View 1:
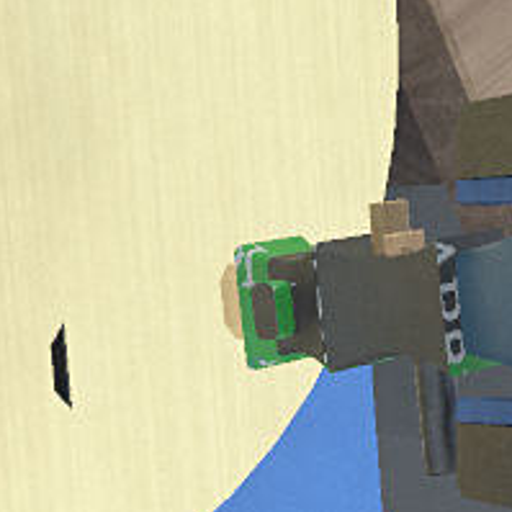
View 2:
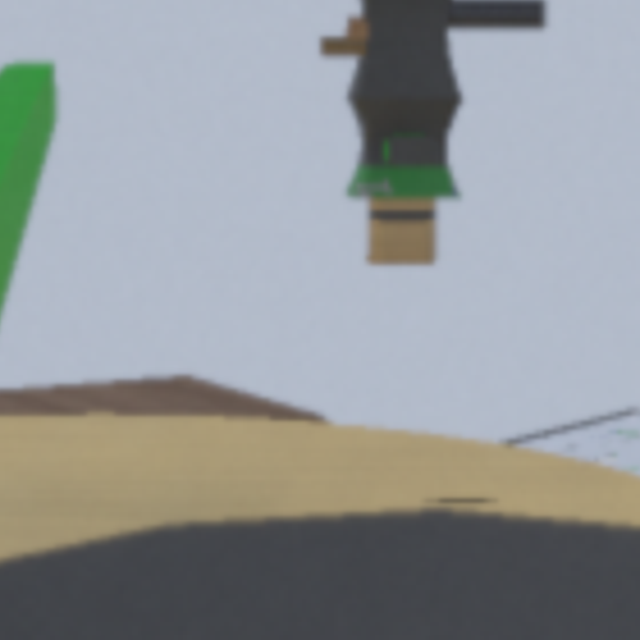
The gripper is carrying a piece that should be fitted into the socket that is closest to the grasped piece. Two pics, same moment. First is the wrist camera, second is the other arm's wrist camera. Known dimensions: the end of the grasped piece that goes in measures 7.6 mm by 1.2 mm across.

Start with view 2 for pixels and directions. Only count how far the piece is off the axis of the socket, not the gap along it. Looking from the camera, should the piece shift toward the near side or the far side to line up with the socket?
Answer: Near side
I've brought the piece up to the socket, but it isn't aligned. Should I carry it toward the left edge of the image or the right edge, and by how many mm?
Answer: The right edge, 7.0 mm
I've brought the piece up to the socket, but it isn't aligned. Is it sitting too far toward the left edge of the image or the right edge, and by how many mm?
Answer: The left edge, 7.0 mm
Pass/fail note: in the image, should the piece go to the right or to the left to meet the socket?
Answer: To the right
